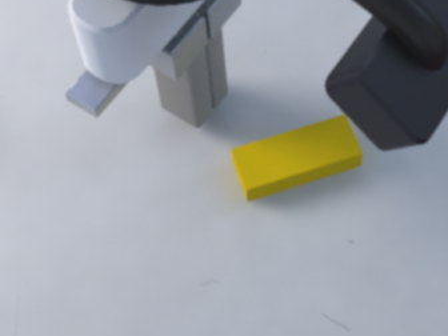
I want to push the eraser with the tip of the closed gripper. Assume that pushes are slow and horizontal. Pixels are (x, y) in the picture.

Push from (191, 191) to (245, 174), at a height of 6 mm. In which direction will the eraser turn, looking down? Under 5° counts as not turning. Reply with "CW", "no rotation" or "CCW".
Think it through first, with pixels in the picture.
In the picture, it goes mostly right.
The center of mass is at (296, 157).
The push's line passes through the center of mass.
Pushing right, through the center of mass, slides it with almost no turn.
Answer: no rotation
